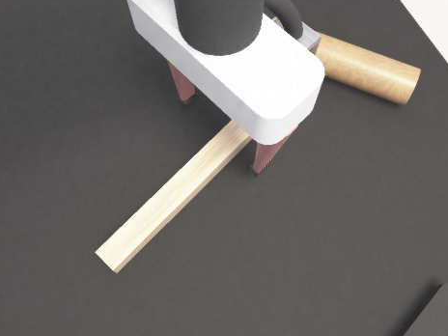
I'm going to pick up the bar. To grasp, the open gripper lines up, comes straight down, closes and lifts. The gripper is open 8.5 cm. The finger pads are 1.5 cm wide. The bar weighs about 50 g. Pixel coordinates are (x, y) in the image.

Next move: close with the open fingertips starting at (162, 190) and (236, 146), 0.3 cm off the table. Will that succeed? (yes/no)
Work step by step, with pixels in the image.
Way in: a finger hits the bar at (156, 198).
Answer: no
